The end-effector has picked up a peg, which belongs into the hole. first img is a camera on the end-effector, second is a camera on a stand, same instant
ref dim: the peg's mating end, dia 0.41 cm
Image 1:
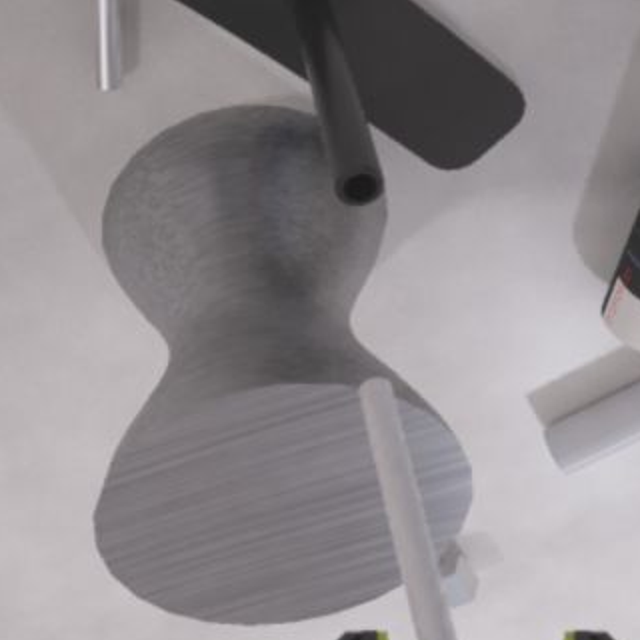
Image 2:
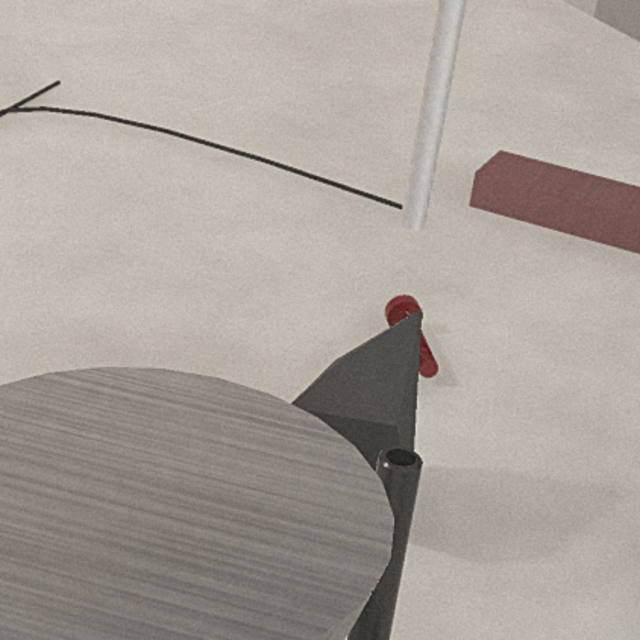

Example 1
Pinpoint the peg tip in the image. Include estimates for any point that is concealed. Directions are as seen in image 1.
(375, 389)
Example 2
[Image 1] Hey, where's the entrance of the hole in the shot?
(360, 188)
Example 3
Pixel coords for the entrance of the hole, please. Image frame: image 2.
(400, 457)
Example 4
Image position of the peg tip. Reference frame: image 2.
(412, 225)
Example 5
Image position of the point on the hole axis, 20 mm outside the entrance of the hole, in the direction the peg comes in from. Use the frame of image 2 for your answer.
(419, 355)
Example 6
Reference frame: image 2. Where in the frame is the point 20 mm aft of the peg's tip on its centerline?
(434, 105)
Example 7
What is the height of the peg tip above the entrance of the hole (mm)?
42.6
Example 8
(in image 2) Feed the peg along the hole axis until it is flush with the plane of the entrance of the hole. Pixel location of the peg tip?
(374, 451)
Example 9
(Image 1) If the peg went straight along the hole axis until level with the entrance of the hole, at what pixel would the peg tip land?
(330, 196)
